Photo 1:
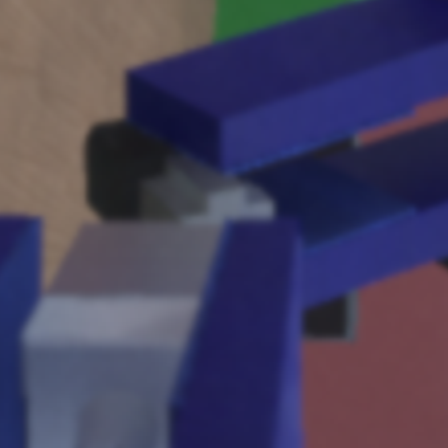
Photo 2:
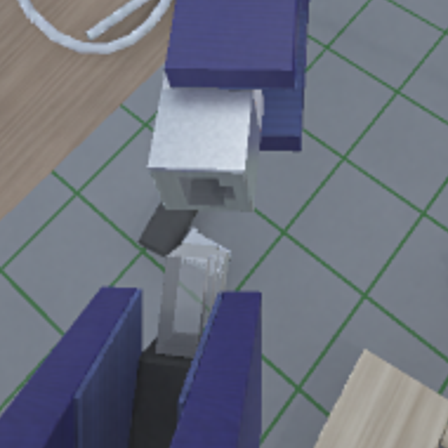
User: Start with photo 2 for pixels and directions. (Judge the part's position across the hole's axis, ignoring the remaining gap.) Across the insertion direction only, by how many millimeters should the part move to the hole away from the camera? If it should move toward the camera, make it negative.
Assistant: +5 mm

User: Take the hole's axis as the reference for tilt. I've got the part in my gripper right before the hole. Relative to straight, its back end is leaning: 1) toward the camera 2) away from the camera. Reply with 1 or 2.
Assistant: 2

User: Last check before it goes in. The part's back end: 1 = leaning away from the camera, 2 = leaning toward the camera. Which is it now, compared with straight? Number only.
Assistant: 1
